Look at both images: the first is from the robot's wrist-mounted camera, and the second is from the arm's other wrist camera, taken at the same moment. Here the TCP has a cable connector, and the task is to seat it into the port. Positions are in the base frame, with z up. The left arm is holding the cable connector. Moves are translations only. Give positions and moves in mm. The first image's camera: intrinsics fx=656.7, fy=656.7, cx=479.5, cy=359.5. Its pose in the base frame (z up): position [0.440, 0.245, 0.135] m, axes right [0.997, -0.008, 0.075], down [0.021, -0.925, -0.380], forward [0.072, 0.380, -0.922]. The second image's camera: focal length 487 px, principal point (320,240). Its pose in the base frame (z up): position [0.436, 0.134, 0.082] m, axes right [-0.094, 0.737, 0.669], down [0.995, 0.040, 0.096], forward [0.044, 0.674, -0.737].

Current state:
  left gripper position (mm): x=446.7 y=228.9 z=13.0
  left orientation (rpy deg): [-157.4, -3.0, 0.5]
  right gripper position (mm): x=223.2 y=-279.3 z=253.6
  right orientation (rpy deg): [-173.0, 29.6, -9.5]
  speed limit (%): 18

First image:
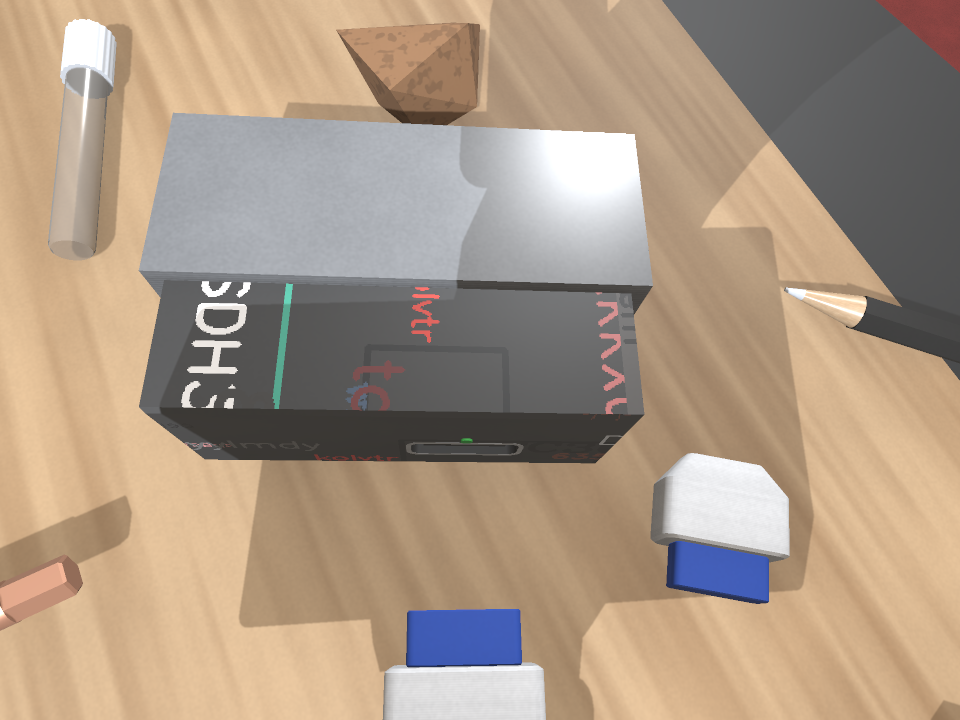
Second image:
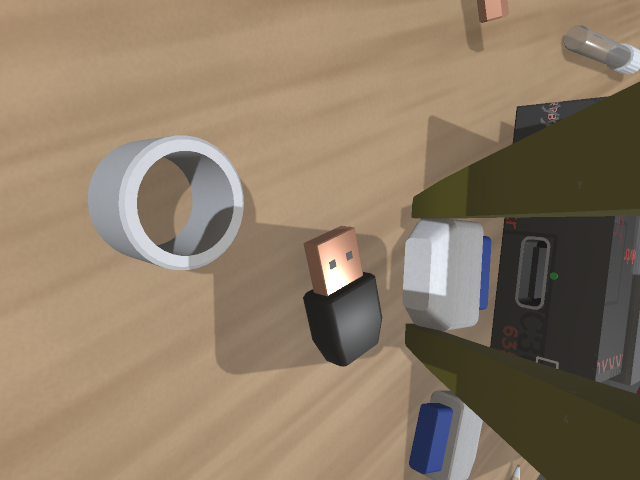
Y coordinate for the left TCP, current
228.9
